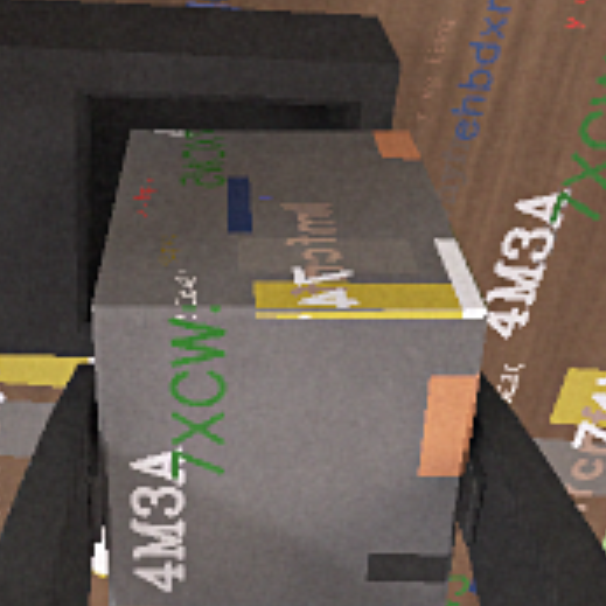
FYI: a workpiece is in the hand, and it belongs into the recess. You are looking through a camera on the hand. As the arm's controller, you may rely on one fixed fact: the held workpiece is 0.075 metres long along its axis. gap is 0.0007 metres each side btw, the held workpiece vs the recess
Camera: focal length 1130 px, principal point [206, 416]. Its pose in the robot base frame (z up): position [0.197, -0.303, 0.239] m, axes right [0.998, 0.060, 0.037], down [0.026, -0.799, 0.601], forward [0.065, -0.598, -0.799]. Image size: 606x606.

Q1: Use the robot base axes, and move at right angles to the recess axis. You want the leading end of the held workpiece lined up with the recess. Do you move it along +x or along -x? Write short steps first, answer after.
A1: Move right ≈ -10.1 mm, along [0.98, 0.18, 0.00]
Move to the far side ≈ 1.1 mm, along [0.18, -0.98, 0.00]
x: -10.1 × 0.98 + 1.1 × 0.18 = -9.7 mm
Answer: -x
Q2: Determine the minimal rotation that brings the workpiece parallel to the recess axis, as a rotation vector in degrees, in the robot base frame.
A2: [5, 3, 0]
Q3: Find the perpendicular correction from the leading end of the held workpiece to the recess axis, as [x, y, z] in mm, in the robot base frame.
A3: [-9.8, -3.0, 0.0]
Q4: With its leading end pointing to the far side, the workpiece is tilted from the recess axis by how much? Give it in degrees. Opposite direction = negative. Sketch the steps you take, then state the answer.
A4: If it were straight, the workpiece would be seen about 29° from end-on
It's seen about 24° from end-on
Its rear end leans 29 - 24 = 5° to the near side, so its leading end points to the far side
Answer: +5
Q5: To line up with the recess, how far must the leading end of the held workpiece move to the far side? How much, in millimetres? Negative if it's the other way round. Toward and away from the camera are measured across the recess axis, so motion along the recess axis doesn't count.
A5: +1.1
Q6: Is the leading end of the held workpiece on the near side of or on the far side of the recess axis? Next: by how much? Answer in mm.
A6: 1.1 mm to the near side
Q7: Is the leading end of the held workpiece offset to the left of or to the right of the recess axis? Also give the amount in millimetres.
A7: 10.1 mm right
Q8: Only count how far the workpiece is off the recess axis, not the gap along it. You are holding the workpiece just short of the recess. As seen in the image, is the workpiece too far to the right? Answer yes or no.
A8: Yes
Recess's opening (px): [210, 225]
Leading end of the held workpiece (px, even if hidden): [265, 257]
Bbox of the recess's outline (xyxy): [85, 99, 351, 334]
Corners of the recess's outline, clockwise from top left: [85, 99], [351, 110], [319, 334], [86, 326]
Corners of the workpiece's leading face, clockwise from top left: [136, 134], [402, 135], [380, 367], [144, 365]
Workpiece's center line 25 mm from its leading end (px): [270, 315]
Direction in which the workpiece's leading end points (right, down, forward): [0.01, -0.53, 0.85]
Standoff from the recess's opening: 18.4 mm
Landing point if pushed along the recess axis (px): [258, 214]
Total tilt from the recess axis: 6°
